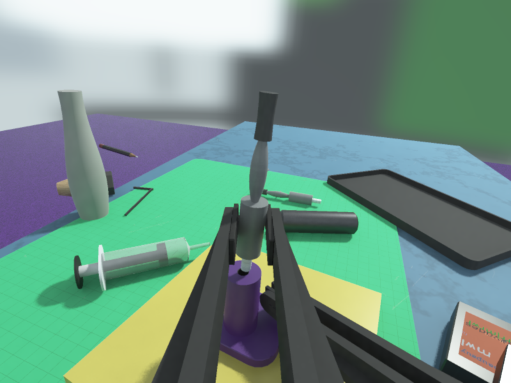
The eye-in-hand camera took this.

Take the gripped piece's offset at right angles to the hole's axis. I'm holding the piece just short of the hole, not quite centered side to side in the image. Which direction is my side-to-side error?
Rightward.
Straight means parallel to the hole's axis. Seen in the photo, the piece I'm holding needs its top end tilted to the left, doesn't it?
Yes
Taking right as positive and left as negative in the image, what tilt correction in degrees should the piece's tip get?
3.5°
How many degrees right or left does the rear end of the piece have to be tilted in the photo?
3.5° left.
